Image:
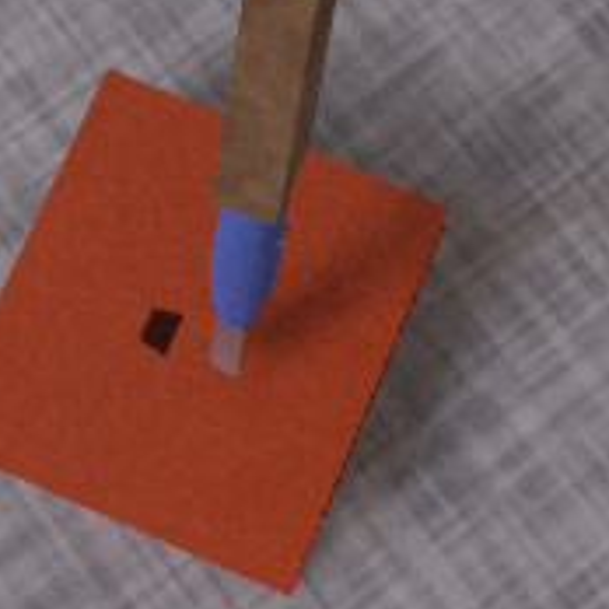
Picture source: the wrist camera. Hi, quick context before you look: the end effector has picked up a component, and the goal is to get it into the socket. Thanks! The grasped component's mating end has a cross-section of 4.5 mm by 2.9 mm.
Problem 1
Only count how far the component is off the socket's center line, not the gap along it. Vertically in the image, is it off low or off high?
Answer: Low
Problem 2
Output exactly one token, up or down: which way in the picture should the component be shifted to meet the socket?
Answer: up
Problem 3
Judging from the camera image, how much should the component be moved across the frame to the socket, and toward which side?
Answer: 7 mm toward the left
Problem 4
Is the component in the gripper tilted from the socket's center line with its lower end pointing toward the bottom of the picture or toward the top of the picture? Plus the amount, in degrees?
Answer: Down, 16°
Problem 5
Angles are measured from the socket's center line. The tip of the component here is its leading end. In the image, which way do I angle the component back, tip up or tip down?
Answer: Tip up
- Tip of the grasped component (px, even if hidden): [229, 356]
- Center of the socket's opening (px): [160, 328]
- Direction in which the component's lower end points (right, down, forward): [-0.12, 0.52, 0.85]
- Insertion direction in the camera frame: [0.01, 0.25, 0.97]
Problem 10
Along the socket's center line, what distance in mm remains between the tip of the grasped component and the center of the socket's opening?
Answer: Hard to tell when looking along the axis: probably 0 to 12 mm. A look from the side would settle it.
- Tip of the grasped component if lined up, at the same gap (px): [158, 325]
